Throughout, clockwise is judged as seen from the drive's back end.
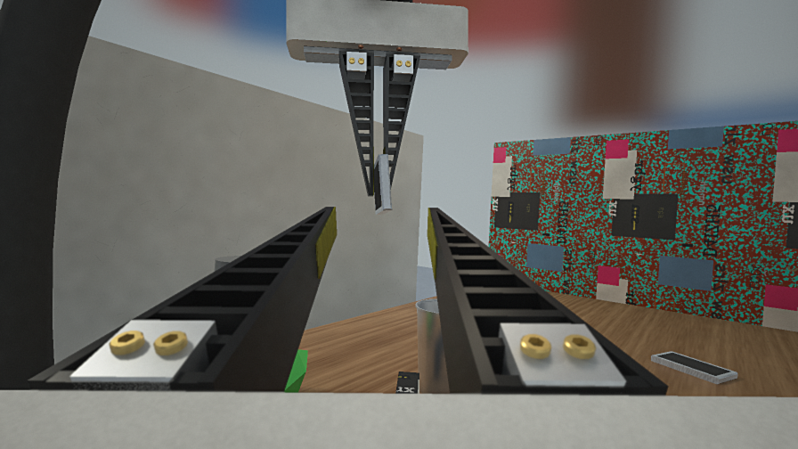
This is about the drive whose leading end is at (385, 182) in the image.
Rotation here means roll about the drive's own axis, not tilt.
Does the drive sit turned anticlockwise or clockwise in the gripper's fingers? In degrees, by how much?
4° clockwise
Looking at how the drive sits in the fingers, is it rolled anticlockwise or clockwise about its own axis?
Clockwise
